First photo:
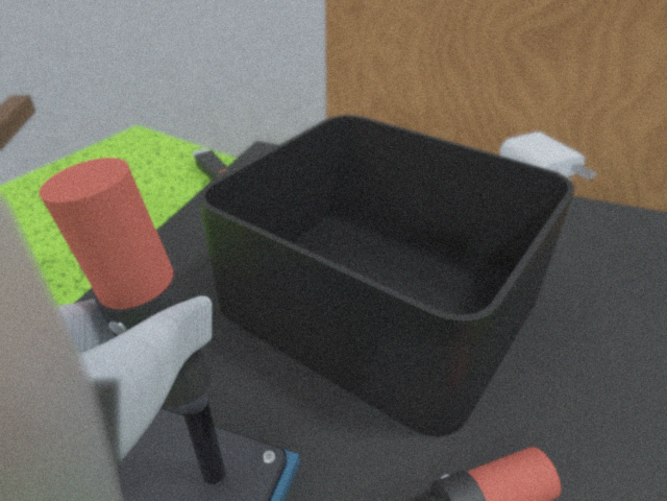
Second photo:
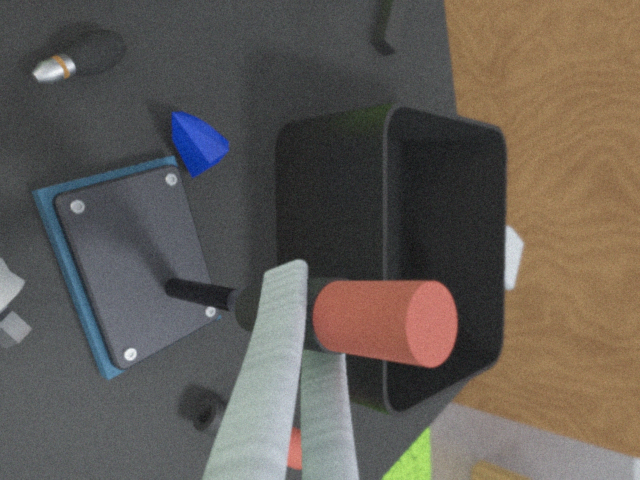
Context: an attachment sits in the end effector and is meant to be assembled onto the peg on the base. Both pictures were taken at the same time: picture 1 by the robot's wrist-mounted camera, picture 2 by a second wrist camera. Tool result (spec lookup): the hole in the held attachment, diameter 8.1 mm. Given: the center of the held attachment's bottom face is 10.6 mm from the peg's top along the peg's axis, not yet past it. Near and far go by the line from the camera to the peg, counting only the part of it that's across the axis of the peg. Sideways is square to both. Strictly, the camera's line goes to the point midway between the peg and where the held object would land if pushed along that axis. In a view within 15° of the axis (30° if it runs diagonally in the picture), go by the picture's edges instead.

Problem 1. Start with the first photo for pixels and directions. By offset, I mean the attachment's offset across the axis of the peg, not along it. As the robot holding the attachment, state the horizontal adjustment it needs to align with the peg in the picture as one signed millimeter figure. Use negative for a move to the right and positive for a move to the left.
-0.7 mm

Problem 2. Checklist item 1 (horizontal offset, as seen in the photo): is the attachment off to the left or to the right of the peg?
Left

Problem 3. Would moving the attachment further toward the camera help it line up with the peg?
No

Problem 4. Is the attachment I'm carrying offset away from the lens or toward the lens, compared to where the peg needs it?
It's offset toward the lens.

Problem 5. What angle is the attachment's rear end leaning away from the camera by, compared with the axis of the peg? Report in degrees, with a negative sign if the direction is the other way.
3
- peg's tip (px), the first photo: [194, 402]
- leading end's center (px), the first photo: [186, 384]
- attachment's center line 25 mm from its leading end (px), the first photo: [155, 321]
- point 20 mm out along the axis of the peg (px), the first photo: [181, 357]
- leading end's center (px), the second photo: [254, 308]
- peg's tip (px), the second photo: [236, 301]
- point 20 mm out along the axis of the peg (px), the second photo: [277, 309]
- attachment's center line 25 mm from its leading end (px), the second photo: [306, 313]
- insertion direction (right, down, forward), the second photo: [-0.72, -0.04, 0.69]
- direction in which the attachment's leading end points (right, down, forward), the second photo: [-0.66, 0.06, 0.75]
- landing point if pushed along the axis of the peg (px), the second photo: [233, 304]
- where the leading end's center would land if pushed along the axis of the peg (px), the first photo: [192, 407]
